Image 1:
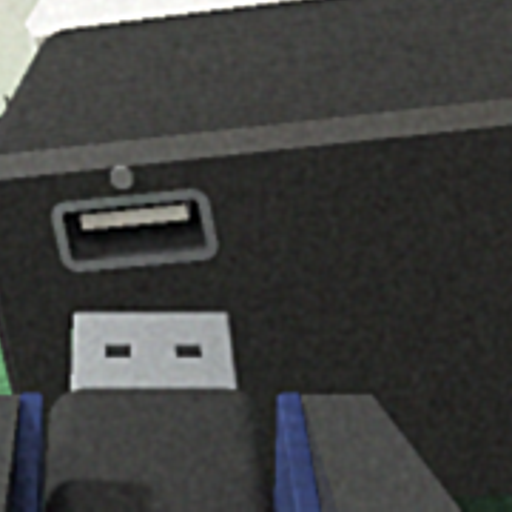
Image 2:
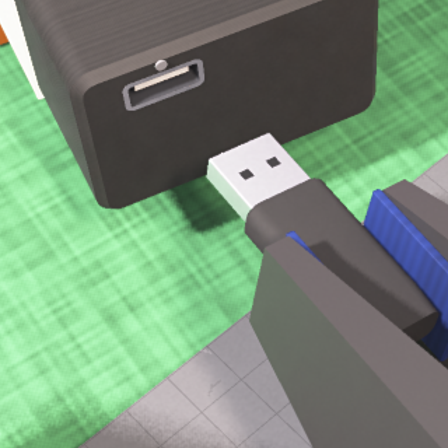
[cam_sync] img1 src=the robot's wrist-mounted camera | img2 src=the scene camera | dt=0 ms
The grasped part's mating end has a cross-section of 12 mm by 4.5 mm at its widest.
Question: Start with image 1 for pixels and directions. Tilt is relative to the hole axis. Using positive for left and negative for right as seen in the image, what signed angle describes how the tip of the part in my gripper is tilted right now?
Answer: 10°

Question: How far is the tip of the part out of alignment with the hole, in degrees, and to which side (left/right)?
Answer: 10 degrees, left

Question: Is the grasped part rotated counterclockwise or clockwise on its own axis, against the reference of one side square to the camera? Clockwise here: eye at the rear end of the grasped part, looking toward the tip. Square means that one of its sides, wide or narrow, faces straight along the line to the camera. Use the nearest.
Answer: Clockwise

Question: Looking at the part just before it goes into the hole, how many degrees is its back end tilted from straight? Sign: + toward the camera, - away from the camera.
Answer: +4°

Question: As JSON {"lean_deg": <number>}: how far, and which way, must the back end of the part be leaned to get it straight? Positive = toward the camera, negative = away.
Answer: {"lean_deg": -4}

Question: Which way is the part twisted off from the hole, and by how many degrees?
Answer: Clockwise, 12°

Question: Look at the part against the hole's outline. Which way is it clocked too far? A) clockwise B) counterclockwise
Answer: A

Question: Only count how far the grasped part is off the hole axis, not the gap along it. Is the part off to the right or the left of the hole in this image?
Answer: The right

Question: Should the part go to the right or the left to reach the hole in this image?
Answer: The left

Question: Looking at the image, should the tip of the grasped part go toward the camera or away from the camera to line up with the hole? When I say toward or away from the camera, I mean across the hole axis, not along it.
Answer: Away
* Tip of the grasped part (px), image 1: [150, 336]
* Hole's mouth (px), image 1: [134, 230]
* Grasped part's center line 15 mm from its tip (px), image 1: [156, 453]
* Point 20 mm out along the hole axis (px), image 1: [90, 355]
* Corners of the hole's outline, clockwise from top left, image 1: [60, 212], [197, 198], [208, 249], [72, 262]
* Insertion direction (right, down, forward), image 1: [0.18, -0.28, 0.94]
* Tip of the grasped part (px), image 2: [237, 154]
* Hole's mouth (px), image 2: [164, 85]
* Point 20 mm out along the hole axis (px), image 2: [213, 171]
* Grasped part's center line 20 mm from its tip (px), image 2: [311, 238]
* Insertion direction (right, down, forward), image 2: [-0.46, -0.75, 0.46]
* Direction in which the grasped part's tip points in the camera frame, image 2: [-0.62, -0.68, 0.39]
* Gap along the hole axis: 19 mm
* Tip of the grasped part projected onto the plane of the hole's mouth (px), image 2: [190, 72]
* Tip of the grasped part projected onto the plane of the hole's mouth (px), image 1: [185, 219]
